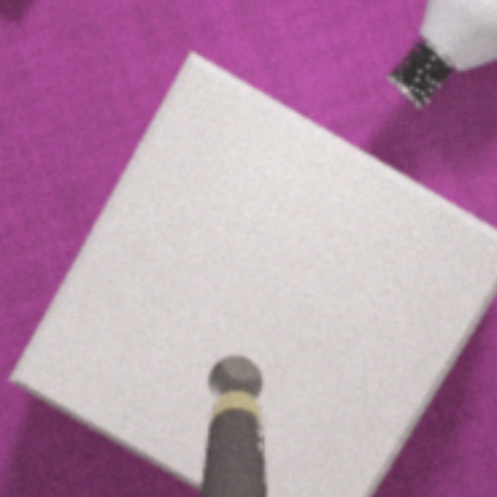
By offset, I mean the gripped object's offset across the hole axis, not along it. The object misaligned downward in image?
Yes
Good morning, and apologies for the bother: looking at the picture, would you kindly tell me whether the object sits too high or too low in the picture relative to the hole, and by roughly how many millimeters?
Too low, by 2 mm
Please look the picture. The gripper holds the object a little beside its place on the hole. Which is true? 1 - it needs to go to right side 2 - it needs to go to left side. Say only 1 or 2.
2
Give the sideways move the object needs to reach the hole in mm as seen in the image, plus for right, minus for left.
-2 mm
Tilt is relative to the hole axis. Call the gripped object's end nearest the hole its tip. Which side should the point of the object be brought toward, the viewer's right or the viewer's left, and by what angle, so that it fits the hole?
The viewer's right, 4°
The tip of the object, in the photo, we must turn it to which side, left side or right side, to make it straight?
right
